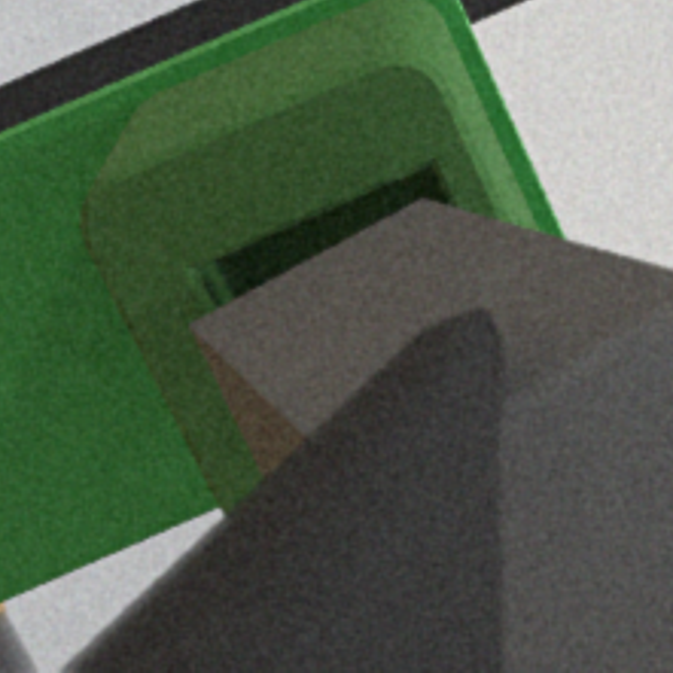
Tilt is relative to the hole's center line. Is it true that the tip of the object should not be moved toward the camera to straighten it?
No
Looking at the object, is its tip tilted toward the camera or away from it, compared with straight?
away
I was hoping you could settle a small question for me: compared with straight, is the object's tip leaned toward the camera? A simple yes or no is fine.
No
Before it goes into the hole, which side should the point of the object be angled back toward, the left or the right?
It should be angled back toward the right.
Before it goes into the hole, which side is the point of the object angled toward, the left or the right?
It's angled toward the left.
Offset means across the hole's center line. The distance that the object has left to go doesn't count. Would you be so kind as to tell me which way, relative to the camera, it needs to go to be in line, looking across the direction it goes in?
Toward the camera
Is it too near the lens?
No
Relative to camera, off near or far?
Far
